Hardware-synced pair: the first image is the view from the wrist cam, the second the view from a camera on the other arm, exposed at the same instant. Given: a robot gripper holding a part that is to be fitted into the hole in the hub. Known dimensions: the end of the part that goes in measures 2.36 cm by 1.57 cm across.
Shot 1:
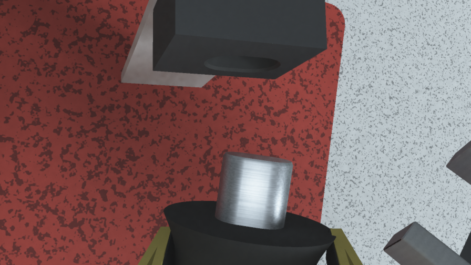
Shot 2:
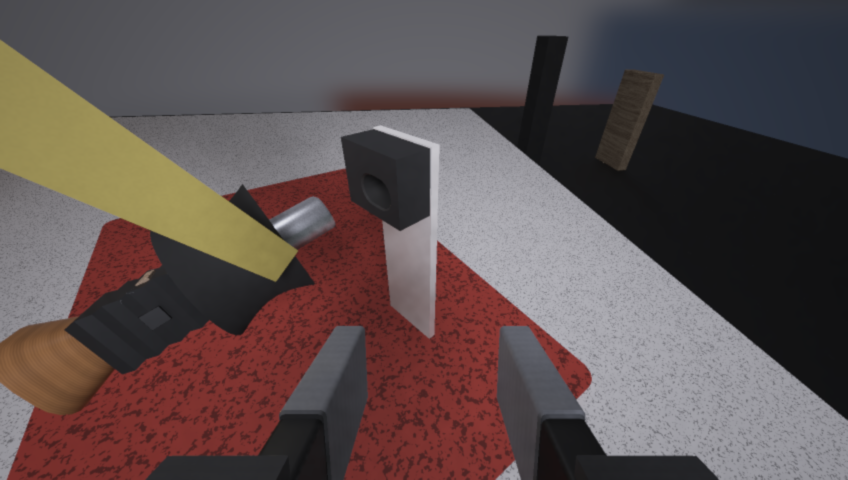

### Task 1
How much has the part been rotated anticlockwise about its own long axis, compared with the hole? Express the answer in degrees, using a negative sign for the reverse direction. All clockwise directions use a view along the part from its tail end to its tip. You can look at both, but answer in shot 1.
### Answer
21.4
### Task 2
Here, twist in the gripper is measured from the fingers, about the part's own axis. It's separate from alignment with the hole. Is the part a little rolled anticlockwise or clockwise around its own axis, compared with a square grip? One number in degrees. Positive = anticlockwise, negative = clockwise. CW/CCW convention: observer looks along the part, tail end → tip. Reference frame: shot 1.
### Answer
1.3
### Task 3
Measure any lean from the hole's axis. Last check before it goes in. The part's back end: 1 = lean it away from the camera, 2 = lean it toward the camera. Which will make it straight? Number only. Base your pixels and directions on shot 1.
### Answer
2
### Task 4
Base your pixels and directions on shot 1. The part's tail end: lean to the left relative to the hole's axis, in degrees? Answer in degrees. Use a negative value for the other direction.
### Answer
9.2
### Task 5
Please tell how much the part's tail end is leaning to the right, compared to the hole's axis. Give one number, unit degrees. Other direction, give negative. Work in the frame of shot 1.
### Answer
-9.2
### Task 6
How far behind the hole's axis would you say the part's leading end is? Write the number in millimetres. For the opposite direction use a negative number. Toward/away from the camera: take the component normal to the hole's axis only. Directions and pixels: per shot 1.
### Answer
-1.4
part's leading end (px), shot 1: (258, 157)
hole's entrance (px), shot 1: (242, 64)
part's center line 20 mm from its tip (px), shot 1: (250, 215)
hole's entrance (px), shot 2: (375, 192)
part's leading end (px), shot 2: (323, 211)
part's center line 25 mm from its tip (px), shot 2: (273, 240)
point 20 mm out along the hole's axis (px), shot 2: (343, 204)
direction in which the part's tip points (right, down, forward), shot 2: [0.74, -0.54, 0.39]
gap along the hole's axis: 32.3 mm
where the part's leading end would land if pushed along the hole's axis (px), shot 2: (379, 189)
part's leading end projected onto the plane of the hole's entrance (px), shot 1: (256, 63)
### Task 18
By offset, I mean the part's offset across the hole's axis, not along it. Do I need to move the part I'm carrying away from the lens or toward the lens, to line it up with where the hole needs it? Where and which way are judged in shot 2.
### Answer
I need to move it away from the lens.
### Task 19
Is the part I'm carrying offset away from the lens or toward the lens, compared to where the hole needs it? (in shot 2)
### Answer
It's offset toward the lens.
